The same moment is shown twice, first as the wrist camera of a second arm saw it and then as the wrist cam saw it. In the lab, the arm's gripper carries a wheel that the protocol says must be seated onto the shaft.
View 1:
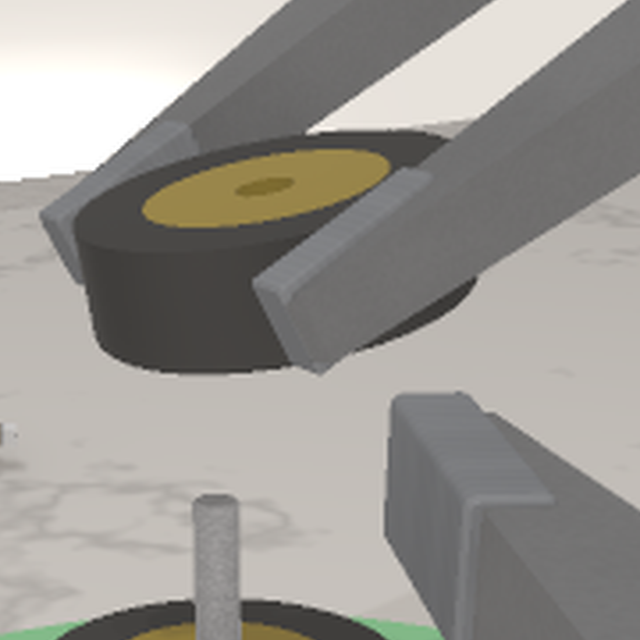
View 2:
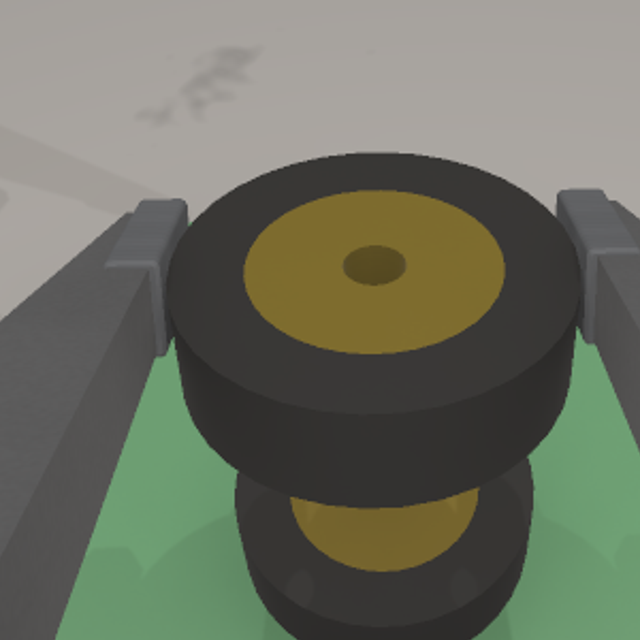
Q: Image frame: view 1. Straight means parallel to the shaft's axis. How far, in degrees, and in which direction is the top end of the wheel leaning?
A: 9° to the left

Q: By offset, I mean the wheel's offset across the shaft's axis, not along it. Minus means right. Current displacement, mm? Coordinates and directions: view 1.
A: -10 mm

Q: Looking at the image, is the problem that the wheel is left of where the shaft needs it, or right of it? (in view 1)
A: It's right of it.

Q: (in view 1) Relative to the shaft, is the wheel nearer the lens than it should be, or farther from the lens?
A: Farther

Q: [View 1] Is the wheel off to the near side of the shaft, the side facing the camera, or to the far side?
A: far

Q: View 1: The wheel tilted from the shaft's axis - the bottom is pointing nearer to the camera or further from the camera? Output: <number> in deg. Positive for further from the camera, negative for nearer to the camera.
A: 4
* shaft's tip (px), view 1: (215, 499)
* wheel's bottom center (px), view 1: (284, 304)
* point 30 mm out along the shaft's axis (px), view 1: (211, 284)
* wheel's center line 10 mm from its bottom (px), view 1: (272, 233)
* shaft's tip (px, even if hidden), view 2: (380, 402)
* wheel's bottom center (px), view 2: (377, 360)
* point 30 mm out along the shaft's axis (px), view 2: (375, 276)
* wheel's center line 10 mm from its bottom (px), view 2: (375, 303)
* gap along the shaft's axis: 26 mm
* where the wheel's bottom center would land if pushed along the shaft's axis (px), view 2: (381, 463)
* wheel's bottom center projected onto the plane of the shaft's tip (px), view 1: (285, 485)

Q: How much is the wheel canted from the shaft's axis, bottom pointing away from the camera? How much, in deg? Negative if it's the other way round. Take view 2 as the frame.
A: -10
